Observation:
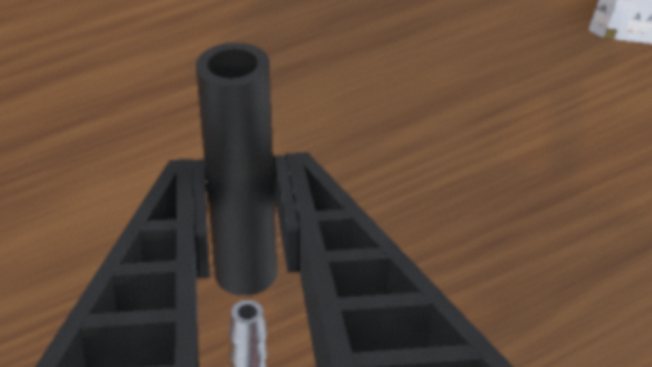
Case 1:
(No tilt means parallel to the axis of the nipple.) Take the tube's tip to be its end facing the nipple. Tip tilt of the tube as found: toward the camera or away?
As found, the tip is tilted 3° away from the camera.
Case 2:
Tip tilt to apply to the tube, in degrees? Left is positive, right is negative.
+2°
